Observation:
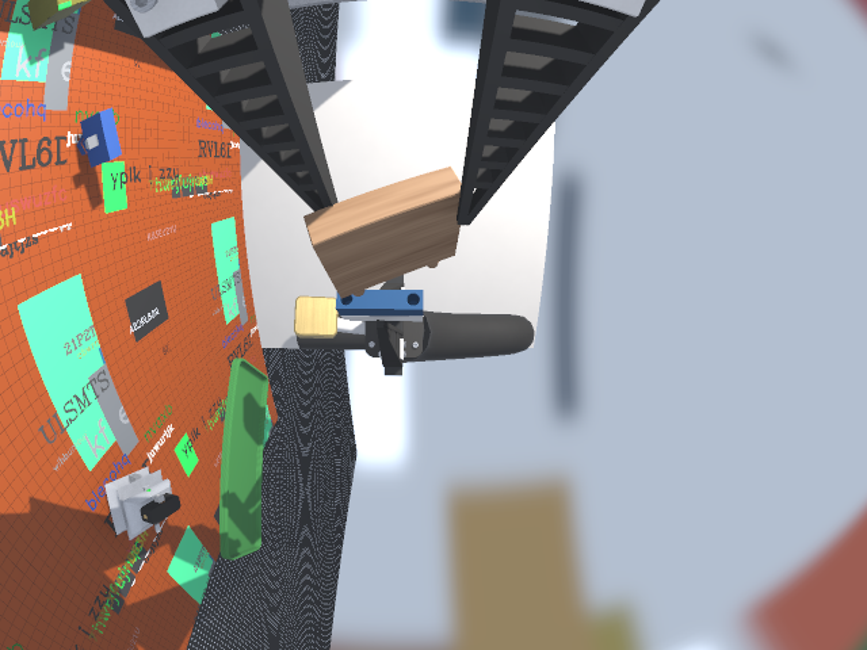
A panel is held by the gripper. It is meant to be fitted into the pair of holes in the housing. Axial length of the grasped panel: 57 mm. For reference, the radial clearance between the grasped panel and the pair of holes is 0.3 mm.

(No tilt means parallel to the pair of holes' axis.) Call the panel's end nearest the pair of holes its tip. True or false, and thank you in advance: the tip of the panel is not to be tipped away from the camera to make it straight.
False
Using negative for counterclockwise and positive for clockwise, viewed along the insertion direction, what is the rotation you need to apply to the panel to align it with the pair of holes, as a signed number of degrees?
+23°
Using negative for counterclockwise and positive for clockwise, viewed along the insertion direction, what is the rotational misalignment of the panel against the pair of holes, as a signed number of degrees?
-23°
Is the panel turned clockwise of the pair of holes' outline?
No.
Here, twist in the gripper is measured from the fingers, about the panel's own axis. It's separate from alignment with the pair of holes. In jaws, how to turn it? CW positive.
+23°
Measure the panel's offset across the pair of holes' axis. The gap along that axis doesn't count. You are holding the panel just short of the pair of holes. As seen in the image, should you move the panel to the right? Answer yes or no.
No
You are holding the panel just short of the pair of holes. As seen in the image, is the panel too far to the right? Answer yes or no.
Yes
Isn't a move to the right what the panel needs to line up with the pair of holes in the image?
No
